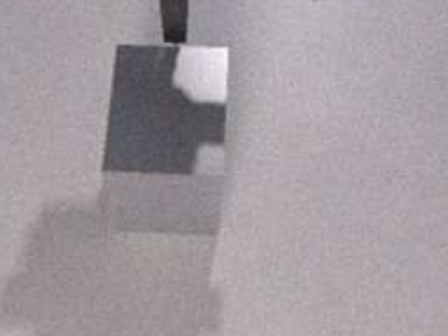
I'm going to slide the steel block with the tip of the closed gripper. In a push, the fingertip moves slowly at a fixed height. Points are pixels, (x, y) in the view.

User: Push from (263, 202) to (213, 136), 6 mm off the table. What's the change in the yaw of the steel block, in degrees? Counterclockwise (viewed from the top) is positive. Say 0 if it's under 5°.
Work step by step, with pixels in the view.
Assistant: In the view, it goes mostly up.
The center of mass is at (169, 143). Projected to the push's height, it's at (170, 168).
The push's line passes right of the center of mass.
Pushing up, right of the center of mass, turns it counterclockwise.
Answer: 19
